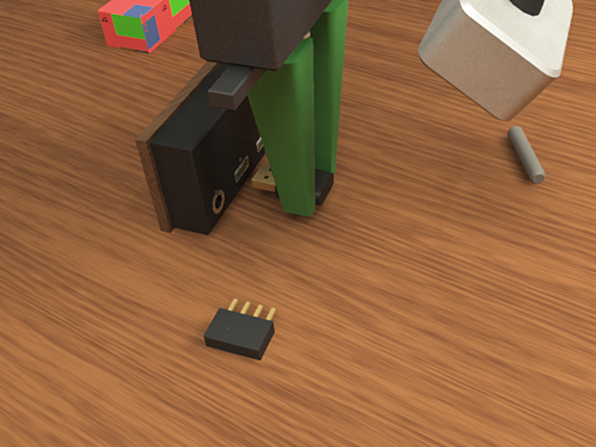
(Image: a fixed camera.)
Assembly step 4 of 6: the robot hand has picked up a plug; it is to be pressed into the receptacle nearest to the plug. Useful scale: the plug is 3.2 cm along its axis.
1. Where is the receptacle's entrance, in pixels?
(241, 169)
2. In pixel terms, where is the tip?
(257, 175)
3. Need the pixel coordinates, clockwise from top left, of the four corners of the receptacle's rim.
(247, 156), (248, 165), (236, 181), (235, 173)
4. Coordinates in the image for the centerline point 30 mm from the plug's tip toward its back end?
(321, 188)
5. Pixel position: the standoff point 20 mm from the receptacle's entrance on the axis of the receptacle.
(283, 177)
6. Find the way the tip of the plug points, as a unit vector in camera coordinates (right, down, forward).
[-0.92, -0.20, 0.33]
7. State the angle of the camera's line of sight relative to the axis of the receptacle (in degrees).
66°
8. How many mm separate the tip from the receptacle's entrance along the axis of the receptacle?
7 mm
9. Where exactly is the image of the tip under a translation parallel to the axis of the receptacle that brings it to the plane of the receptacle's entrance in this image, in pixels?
(242, 172)
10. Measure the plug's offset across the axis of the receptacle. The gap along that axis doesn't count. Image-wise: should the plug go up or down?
Up
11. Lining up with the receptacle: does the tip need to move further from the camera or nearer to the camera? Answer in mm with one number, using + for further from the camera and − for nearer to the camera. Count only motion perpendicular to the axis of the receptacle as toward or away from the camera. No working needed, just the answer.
-1
